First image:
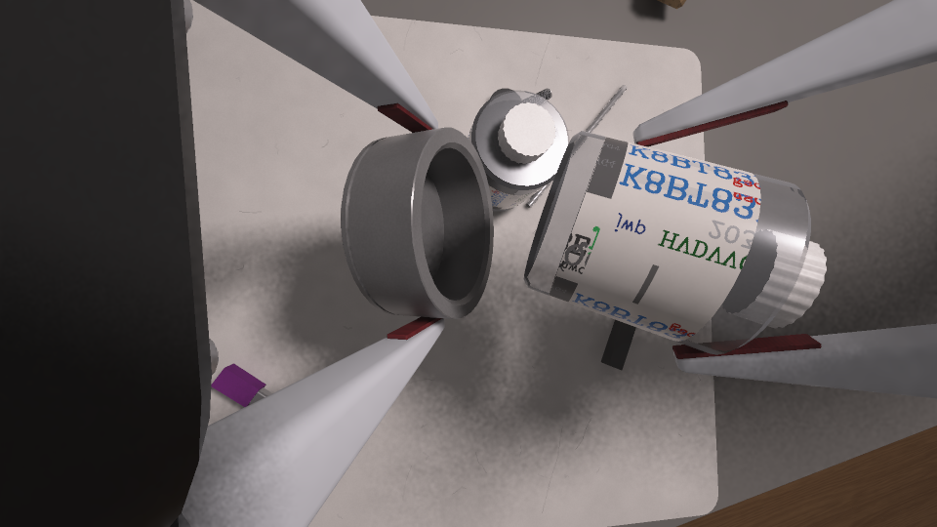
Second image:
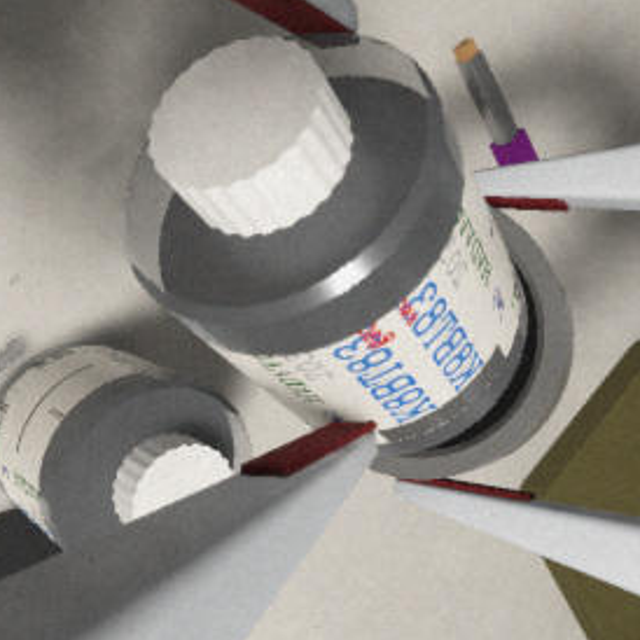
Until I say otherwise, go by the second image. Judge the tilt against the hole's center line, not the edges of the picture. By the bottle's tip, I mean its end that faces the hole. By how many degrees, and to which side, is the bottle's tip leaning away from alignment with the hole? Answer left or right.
5 degrees, right
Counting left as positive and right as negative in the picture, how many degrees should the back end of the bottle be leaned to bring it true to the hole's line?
-5°
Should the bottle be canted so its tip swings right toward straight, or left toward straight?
Left
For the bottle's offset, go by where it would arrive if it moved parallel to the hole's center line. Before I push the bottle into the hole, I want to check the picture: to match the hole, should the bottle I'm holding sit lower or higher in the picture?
higher
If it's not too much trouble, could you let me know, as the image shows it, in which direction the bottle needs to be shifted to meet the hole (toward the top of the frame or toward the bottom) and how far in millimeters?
Toward the top of the frame, 4 mm
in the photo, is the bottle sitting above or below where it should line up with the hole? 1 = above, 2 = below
2
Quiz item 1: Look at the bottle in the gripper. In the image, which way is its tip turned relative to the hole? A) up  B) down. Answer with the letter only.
B
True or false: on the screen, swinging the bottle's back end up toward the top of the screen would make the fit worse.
True
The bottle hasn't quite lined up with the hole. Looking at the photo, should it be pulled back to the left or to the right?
It should be pulled back to the left.
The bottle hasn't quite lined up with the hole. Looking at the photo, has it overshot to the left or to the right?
It has overshot to the right.
